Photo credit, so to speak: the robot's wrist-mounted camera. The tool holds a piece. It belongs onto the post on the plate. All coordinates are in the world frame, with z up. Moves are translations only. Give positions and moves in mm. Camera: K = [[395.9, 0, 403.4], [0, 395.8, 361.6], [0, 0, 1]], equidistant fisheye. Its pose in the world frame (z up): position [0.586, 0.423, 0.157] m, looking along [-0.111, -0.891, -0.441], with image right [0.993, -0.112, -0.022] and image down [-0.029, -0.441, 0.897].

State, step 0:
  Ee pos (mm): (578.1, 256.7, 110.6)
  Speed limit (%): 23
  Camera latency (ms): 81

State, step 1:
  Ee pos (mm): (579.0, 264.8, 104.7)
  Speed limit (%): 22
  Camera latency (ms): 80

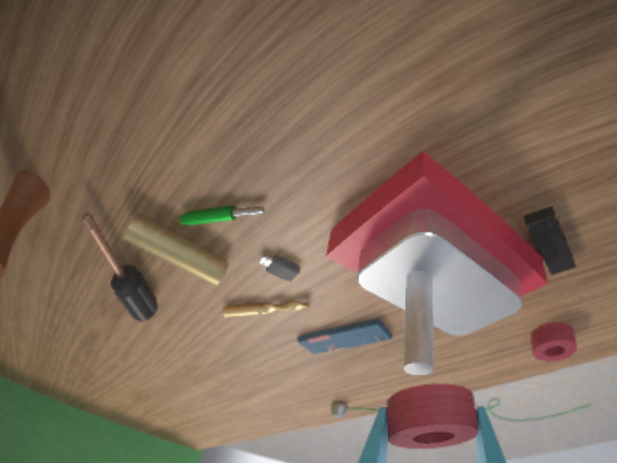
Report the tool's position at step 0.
(578.1, 256.7, 110.6)
